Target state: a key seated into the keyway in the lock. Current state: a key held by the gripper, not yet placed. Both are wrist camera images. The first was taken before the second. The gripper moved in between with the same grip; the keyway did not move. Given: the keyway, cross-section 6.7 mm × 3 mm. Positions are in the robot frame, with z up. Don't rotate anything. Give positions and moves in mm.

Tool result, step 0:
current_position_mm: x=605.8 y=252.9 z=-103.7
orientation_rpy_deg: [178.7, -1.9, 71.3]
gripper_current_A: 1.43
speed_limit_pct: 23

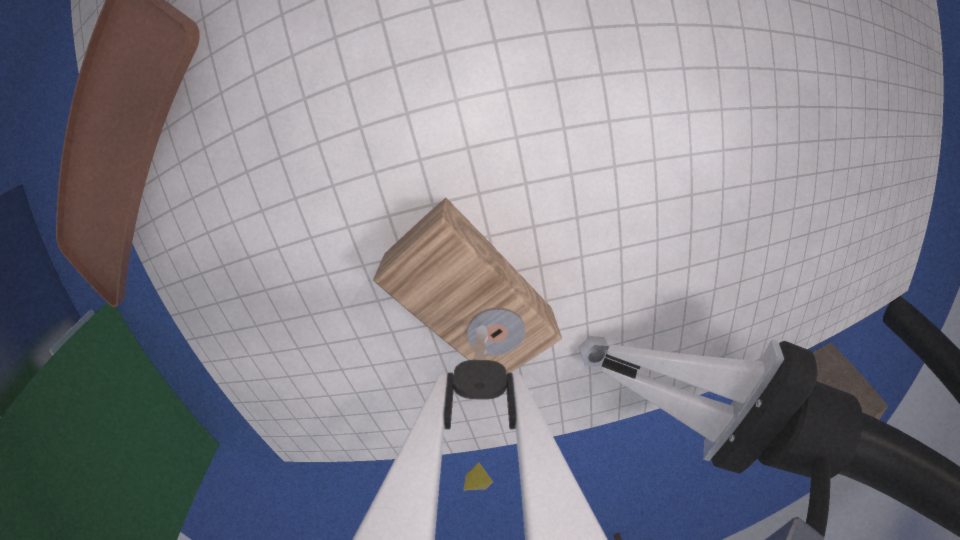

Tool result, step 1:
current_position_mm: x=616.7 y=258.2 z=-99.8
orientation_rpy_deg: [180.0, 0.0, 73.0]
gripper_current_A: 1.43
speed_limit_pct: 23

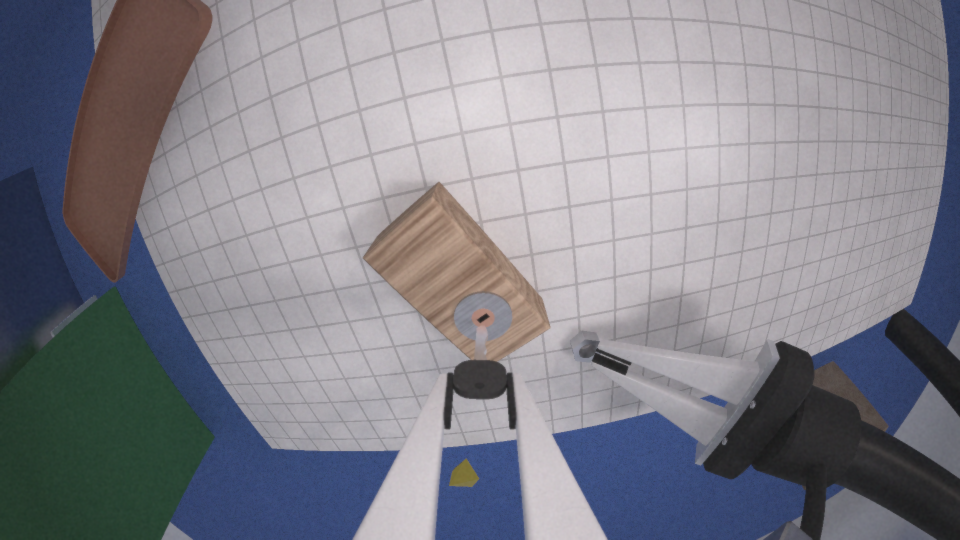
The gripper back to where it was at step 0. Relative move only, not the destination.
x=-10.9 y=-5.3 z=-3.9
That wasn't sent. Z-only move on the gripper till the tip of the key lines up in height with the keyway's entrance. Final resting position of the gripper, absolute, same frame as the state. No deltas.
x=616.7 y=258.2 z=-105.9
